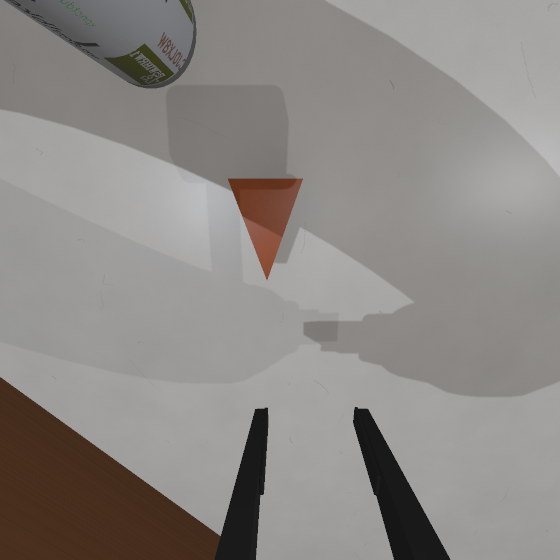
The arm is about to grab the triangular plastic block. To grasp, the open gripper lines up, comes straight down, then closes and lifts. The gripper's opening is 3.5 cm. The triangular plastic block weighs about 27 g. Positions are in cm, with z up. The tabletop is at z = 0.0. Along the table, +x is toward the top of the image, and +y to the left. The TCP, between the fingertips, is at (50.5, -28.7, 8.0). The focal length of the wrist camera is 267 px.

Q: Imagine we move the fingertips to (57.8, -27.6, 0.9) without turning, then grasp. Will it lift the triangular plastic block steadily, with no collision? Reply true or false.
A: false
